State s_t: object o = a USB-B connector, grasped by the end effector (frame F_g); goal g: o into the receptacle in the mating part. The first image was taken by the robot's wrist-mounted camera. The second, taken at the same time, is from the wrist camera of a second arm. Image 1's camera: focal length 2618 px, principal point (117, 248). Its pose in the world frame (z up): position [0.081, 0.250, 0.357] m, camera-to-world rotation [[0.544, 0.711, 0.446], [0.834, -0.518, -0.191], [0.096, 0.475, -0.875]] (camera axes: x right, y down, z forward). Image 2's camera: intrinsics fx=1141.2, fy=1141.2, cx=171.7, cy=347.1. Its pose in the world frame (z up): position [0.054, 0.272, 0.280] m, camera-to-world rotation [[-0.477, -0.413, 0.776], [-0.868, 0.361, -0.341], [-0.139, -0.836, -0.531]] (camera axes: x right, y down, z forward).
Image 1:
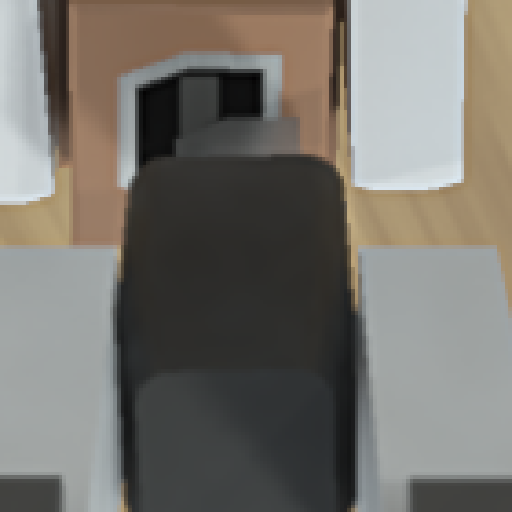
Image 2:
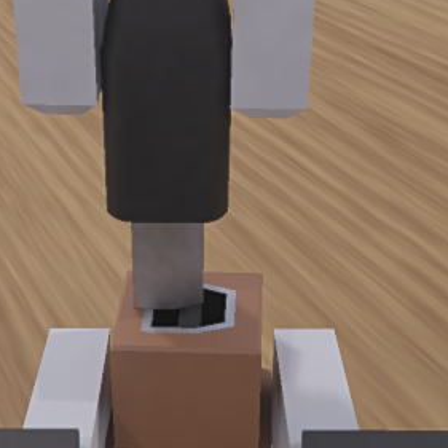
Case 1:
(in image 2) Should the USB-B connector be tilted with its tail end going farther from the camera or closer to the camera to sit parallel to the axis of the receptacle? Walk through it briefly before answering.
If it were straight, the USB-B connector would be seen about 59° from end-on
It's seen about 57° from end-on
Its tail end leans 59 - 57 = 2° closer to the camera, so its leading end points farther from the camera
=> farther
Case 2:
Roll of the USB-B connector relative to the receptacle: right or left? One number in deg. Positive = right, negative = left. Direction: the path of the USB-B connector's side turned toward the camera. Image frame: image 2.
3
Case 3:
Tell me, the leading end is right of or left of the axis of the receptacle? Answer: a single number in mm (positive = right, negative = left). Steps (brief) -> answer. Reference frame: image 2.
Leading end at (169, 289), receptacle at (190, 307)
Gap along the axis ≈ 0.3 mm
Pushed straight in, it lands at (169, 292)
Its miss has a component of 20.6 px left
Scale that way ≈ 9.39 px/mm
Offset = 20.6 / 9.39 = 2.2 mm
=> -2.2
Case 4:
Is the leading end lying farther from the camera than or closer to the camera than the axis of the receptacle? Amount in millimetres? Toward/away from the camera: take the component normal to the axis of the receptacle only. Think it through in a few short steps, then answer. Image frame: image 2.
Image 2: leading end at (169, 289), receptacle at (190, 307)
Image 1: leading end at (239, 179), receptacle at (199, 132)
Let g be the gap along the axis, d the offset away from image 2's camera, and s the offset to the right in image 2
s ≈ -2.2 mm
In image 2 it looks 1.9 mm out along the axis: 0.85 g + 0.53 d + 0.01 s = 1.9
In image 1 it looks 2.8 mm out along the axis: 0.43 g + 0.9 d + 0.06 s = 2.8
Solving: g = 0.3 mm, d = 3.1 mm
=> farther, 3.1 mm
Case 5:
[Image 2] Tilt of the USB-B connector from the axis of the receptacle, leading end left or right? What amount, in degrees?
left, 1°
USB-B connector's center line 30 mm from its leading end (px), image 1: (237, 425)
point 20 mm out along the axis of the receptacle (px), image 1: (198, 295)
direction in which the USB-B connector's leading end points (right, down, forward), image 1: [0.05, -0.43, 0.90]
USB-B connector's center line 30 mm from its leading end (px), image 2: (167, 17)
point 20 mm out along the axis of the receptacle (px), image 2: (188, 129)
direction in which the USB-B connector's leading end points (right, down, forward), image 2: [0.00, 0.81, 0.59]
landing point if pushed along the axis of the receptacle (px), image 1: (239, 177)
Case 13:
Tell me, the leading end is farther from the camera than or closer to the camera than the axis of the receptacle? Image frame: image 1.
farther
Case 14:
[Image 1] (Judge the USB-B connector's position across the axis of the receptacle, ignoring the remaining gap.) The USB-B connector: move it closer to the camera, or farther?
Closer
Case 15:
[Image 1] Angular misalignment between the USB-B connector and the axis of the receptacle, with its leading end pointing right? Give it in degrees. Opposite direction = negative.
1
